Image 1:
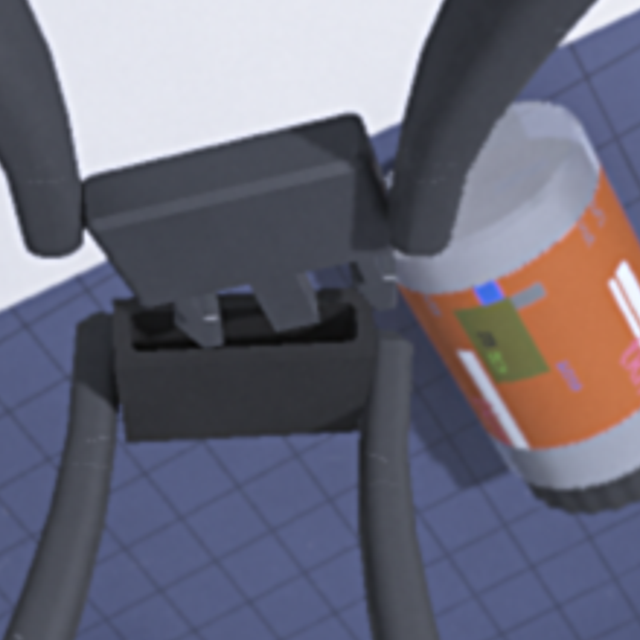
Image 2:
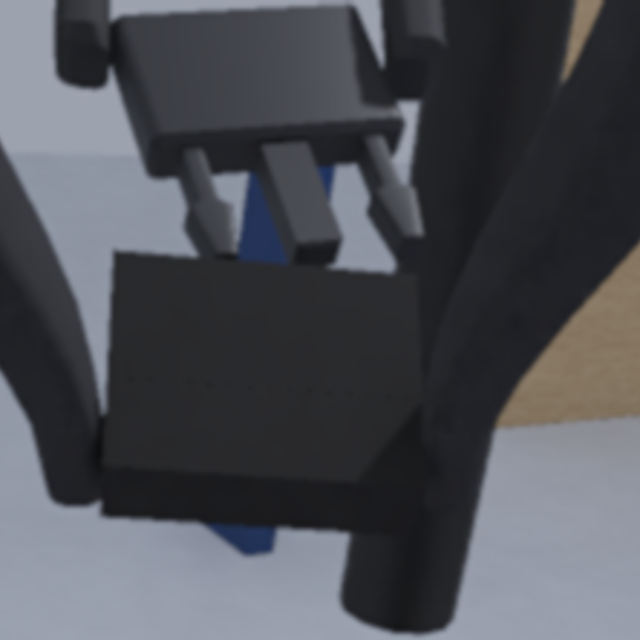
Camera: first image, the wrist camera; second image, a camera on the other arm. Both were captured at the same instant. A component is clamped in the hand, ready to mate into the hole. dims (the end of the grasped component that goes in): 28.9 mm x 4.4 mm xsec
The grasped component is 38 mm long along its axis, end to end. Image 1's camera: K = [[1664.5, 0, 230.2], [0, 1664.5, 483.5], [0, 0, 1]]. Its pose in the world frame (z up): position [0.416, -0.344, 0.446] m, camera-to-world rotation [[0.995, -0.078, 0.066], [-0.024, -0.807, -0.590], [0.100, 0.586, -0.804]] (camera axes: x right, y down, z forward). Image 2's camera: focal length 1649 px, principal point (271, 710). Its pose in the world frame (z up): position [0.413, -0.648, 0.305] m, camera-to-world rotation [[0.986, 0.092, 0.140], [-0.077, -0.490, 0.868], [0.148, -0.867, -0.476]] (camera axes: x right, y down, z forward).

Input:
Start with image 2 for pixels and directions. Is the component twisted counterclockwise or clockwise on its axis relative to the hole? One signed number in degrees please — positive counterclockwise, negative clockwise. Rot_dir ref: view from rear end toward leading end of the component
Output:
3.3
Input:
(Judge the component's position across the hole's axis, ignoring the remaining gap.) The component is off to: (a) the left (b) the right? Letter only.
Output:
b
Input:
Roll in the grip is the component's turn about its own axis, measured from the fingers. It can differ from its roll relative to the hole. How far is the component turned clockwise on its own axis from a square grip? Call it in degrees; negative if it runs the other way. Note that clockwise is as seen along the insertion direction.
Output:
-6.3
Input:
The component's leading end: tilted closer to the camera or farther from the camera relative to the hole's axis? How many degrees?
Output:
farther, 0.7°
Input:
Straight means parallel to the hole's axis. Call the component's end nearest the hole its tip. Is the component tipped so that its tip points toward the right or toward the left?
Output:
Its tip points toward the right.
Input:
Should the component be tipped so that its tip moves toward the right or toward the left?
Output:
Its tip should move toward the left.
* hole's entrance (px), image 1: (243, 327)
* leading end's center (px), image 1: (296, 313)
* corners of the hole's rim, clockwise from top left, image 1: (129, 312), (355, 302), (358, 341), (130, 352)
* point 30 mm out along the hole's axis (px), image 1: (248, 221)
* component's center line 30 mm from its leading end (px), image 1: (237, 204)
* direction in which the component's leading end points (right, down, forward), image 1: [0.26, 0.32, 0.91]
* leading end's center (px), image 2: (318, 256)
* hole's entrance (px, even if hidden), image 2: (260, 291)
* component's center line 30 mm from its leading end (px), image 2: (249, 74)
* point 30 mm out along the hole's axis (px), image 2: (260, 99)
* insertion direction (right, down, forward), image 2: [0.01, 0.90, -0.43]
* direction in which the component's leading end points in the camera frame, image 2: [0.27, 0.87, -0.41]
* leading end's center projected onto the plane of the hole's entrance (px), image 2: (319, 292)
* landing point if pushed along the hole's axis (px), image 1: (294, 329)
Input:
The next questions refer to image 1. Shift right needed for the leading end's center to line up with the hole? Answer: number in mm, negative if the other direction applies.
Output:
-6.8
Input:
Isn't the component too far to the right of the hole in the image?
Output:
Yes
